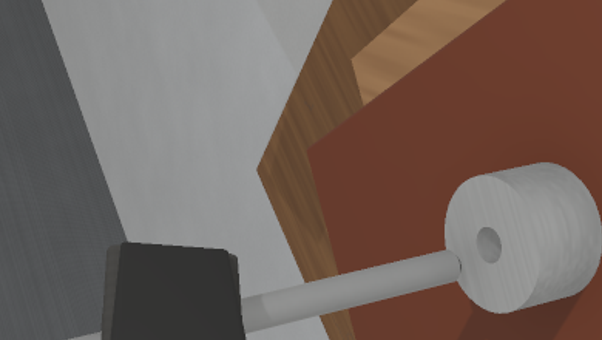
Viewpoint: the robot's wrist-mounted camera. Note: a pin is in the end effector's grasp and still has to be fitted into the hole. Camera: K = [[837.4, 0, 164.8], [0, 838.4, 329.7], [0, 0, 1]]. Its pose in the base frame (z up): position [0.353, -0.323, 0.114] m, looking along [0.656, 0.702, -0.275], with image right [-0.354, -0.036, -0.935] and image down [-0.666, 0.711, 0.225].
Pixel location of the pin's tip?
(454, 264)
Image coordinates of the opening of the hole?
(488, 245)
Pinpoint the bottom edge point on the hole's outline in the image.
(493, 263)
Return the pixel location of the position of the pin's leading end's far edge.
(448, 266)
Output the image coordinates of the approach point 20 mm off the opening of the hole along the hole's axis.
(349, 278)
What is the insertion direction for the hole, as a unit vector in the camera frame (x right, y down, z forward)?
[0.93, -0.22, 0.28]
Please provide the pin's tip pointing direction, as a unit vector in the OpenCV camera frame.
[0.93, -0.23, 0.27]
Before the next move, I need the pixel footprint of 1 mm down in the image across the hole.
8.0
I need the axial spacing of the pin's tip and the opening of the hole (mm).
2 mm
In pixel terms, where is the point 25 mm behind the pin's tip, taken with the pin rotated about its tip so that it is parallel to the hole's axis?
(284, 306)
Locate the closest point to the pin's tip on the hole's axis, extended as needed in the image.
(478, 247)
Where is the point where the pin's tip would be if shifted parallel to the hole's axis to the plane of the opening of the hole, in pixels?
(464, 262)
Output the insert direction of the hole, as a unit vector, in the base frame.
[0.00, 0.00, -1.00]
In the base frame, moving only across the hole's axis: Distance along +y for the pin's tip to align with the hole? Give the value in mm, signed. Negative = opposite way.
-5
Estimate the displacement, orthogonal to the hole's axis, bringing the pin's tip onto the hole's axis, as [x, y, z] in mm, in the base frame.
[-2.8, -5.0, 0.0]
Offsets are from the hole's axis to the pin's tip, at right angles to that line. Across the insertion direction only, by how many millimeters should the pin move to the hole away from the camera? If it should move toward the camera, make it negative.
-6 mm
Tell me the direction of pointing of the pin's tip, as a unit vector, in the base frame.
[0.00, 0.00, -1.00]
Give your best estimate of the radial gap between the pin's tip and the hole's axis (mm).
6 mm
